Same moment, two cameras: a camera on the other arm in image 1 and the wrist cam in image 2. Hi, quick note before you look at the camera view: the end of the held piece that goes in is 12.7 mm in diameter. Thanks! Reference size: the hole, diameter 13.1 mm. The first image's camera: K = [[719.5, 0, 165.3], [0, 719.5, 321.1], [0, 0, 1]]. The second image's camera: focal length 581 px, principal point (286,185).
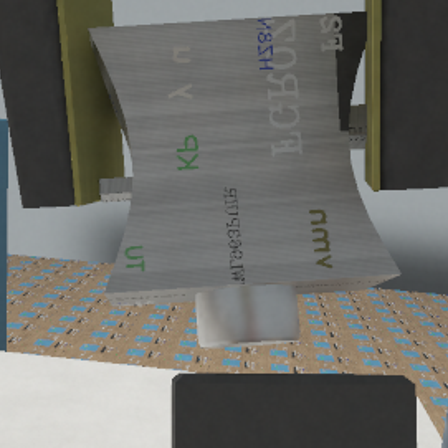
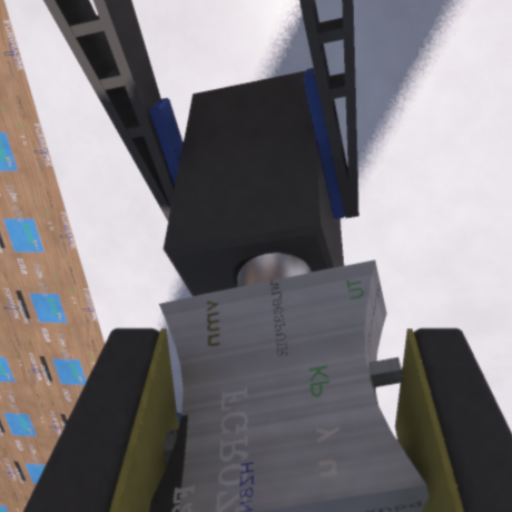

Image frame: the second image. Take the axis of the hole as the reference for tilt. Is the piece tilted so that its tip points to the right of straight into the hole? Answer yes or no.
no

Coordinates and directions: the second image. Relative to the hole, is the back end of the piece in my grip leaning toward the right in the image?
Yes

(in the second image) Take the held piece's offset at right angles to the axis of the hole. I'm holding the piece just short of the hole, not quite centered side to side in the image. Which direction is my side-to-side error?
Rightward.

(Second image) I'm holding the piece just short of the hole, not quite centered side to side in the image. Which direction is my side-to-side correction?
Leftward.

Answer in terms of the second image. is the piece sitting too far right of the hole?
yes

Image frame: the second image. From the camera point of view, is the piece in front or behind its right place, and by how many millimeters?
In front, 5 mm

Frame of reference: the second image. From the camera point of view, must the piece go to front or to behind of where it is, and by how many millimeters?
To behind, 5 mm
